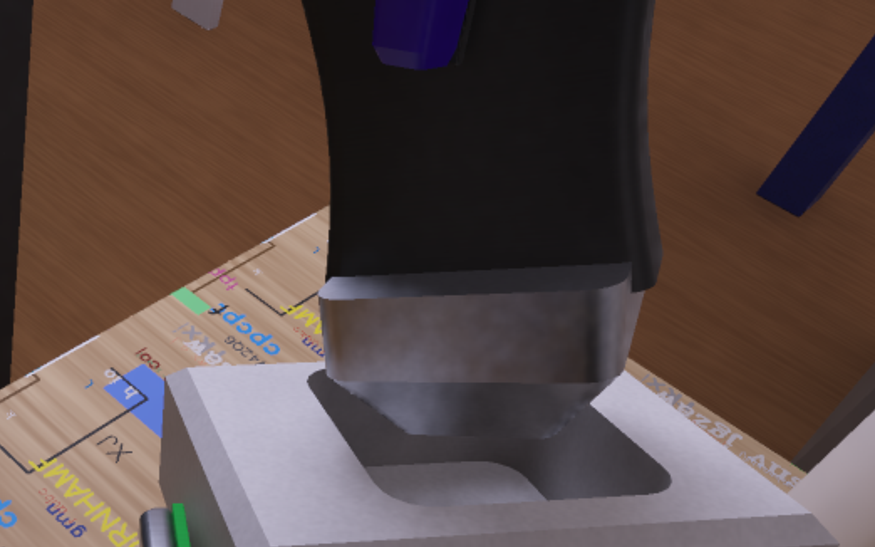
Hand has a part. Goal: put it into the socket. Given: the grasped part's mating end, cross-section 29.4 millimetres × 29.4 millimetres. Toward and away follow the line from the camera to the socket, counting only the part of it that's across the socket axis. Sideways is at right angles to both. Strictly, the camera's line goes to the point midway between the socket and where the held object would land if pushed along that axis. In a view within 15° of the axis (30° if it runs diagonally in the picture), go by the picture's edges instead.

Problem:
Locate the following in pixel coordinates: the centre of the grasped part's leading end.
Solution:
(489, 405)

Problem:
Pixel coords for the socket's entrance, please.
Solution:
(474, 424)

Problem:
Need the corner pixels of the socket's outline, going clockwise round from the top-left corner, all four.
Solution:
(296, 369), (537, 358), (692, 492), (392, 509)

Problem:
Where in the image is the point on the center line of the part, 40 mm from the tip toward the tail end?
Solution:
(478, 35)

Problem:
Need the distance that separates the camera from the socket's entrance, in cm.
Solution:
12.5 cm

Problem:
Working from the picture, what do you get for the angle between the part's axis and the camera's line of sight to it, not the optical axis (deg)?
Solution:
66 degrees

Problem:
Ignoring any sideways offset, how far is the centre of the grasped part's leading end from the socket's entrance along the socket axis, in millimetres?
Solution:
2 mm

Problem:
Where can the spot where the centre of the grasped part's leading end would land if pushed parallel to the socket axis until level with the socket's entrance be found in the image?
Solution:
(484, 422)

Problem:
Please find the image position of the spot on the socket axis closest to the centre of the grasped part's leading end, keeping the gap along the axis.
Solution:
(478, 407)

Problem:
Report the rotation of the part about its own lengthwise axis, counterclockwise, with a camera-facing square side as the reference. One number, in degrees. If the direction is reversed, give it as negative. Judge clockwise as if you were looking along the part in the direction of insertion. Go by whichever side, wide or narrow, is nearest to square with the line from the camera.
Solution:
-11

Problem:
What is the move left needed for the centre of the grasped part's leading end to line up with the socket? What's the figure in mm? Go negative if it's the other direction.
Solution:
+1

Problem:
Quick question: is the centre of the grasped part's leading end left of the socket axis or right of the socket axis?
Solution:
right

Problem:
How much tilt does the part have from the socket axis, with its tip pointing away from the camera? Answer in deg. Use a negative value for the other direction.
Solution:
0

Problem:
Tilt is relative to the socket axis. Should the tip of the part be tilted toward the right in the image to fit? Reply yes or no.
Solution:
no

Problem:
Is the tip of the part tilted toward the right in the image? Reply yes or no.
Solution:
yes

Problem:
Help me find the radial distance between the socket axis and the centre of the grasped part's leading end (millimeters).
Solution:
1 mm
